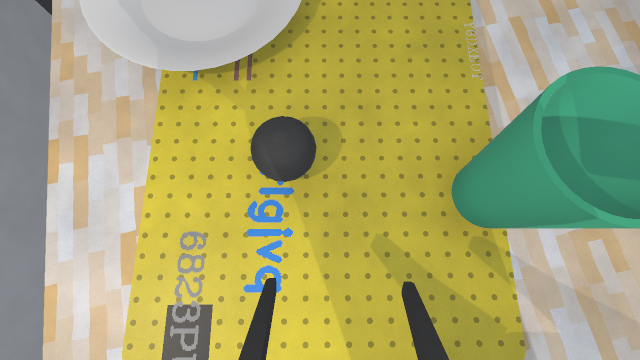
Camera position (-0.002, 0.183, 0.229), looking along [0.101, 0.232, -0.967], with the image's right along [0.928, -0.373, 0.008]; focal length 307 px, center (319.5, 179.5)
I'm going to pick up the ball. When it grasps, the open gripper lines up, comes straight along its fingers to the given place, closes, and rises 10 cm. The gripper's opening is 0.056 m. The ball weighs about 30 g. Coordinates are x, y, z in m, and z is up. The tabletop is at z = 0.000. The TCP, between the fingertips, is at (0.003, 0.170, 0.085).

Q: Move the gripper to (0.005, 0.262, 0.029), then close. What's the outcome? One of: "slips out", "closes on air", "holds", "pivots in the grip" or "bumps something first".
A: holds
